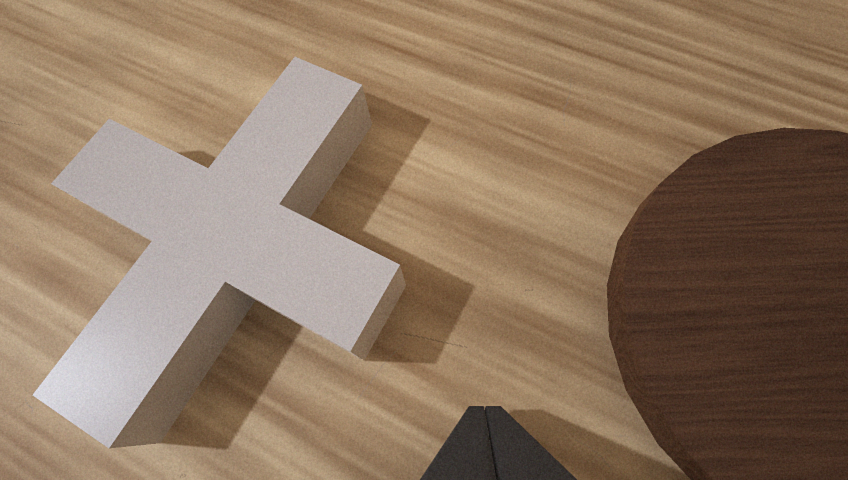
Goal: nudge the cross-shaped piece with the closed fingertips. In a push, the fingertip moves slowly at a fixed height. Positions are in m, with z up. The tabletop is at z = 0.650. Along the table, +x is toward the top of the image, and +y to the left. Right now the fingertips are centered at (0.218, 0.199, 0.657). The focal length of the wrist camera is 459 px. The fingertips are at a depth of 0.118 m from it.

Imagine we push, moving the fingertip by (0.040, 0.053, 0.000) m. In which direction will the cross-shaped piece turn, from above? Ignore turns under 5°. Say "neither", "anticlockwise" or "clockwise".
neither

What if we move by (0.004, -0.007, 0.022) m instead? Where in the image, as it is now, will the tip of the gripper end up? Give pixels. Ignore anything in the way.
(525, 417)
